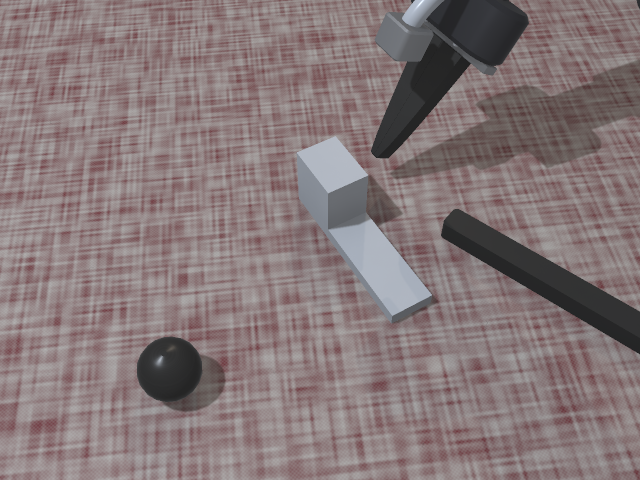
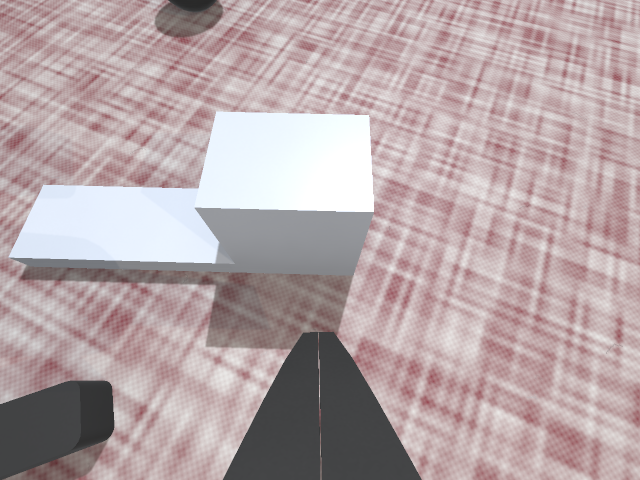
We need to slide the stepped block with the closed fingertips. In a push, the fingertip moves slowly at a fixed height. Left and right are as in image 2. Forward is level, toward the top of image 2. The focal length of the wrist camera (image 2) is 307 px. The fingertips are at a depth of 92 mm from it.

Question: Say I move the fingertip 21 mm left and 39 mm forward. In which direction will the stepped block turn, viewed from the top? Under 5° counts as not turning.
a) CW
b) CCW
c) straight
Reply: c

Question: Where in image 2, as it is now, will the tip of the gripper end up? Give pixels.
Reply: [259, 234]

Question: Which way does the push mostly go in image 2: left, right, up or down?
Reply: up

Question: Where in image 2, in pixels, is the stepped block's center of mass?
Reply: [247, 212]

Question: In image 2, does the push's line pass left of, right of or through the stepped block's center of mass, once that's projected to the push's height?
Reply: Through it
